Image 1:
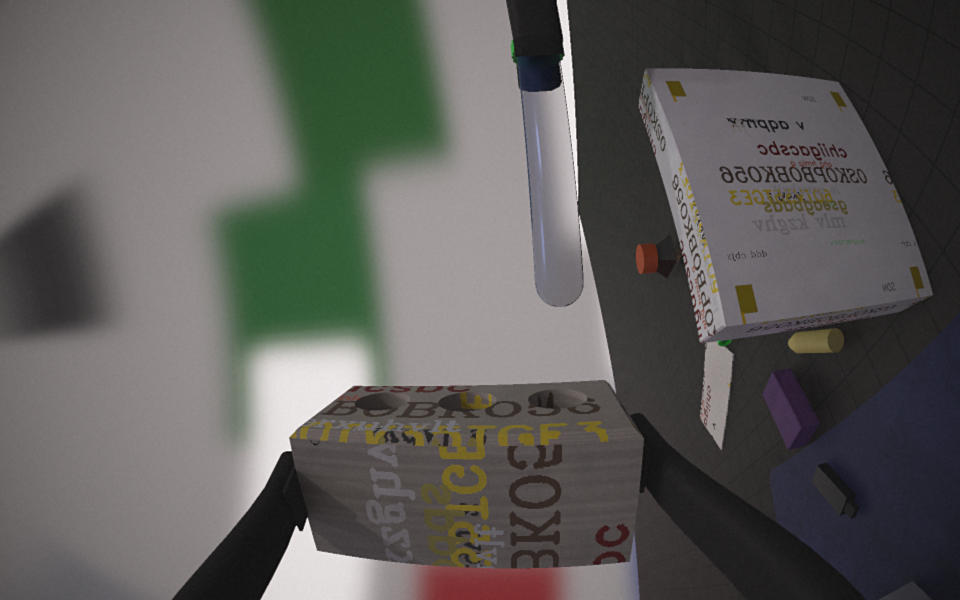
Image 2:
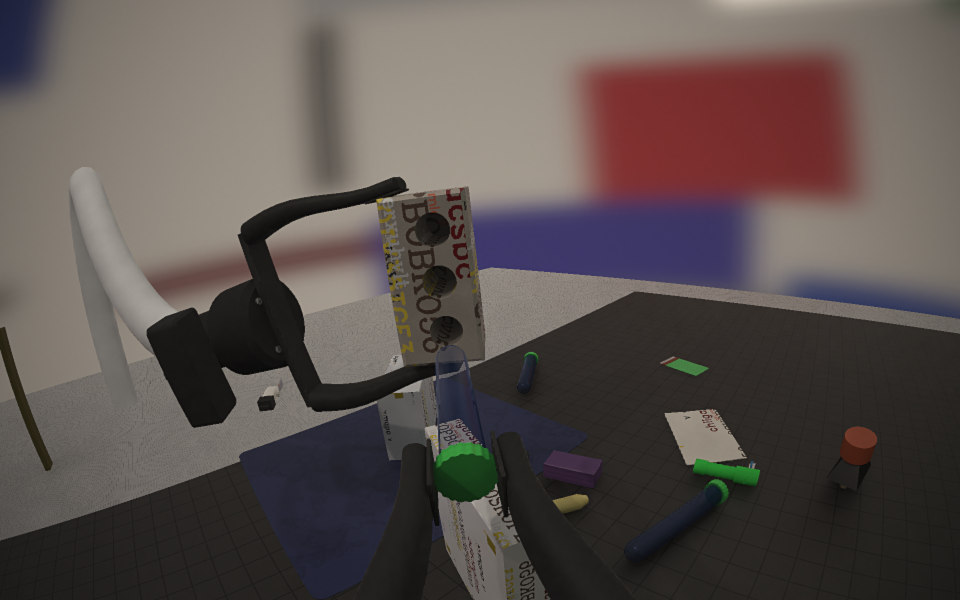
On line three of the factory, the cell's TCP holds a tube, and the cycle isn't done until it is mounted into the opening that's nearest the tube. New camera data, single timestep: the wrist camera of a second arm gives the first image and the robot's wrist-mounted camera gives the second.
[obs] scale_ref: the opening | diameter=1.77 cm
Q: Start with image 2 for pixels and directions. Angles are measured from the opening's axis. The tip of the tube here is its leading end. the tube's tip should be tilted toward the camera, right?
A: yes
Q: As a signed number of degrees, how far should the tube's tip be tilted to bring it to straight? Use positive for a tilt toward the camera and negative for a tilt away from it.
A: +3°
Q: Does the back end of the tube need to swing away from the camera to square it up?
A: Yes
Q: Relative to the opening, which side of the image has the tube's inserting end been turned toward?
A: Left
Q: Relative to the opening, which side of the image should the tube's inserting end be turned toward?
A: Right
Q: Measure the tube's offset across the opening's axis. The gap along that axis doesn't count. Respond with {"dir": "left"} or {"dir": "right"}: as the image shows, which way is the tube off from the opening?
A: {"dir": "right"}
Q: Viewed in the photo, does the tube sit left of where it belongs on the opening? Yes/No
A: No
